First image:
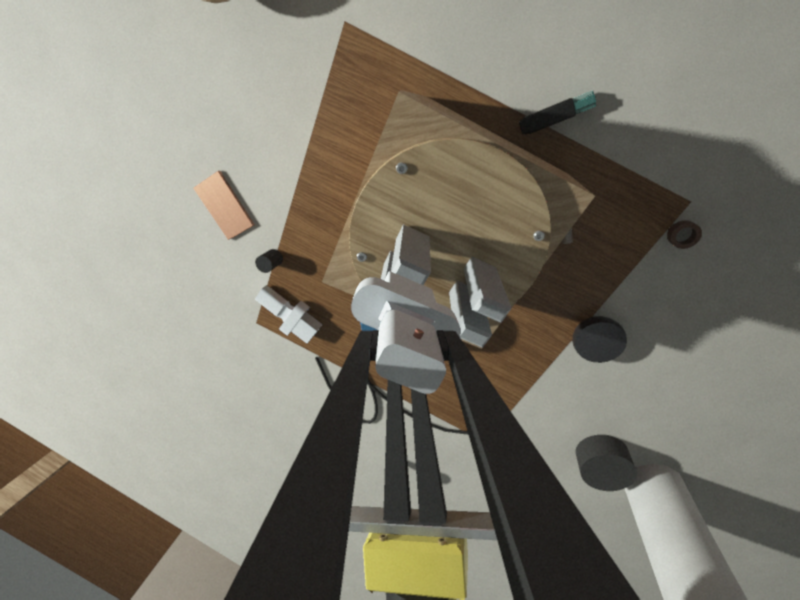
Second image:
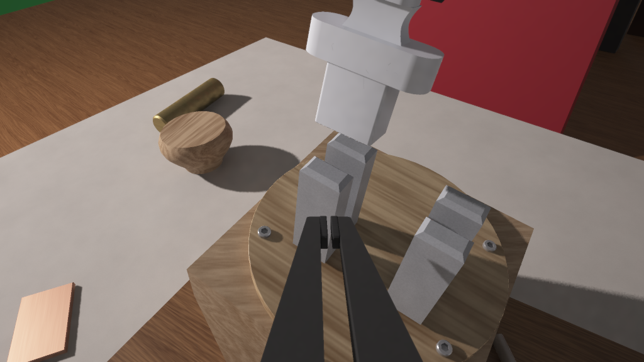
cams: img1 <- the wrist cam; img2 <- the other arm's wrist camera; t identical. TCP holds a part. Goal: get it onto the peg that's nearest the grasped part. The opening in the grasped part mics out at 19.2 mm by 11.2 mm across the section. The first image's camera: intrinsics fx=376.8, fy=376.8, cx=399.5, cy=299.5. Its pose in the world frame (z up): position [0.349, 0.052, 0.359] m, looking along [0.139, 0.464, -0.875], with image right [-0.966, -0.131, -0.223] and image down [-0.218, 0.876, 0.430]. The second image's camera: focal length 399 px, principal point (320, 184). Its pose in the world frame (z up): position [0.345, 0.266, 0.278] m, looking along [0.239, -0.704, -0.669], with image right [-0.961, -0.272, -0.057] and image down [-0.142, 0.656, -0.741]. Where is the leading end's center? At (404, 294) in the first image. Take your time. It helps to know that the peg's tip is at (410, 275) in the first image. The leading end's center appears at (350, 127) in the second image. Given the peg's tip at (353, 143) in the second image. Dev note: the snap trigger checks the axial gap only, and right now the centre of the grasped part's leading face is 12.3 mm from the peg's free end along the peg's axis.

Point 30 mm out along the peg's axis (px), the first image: (408, 304)
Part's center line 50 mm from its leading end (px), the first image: (407, 332)
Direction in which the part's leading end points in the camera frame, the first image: [-0.01, -0.31, 0.95]
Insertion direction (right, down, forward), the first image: [0.05, -0.51, 0.86]
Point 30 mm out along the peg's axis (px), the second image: (366, 82)
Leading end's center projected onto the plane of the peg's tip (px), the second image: (345, 150)
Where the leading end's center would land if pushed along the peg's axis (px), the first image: (405, 282)
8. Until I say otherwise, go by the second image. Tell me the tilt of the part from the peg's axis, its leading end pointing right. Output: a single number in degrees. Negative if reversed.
-3
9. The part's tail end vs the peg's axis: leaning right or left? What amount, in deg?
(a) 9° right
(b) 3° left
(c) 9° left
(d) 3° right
d
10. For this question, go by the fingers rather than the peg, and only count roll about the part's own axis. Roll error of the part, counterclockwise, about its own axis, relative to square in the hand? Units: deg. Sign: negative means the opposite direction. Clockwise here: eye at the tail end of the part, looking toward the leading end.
-24
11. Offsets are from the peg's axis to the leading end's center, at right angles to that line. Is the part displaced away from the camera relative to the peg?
No
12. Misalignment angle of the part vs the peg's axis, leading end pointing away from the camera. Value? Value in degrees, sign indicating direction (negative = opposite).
-13
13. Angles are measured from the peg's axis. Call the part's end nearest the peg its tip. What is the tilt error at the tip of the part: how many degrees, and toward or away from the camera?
13° toward the camera
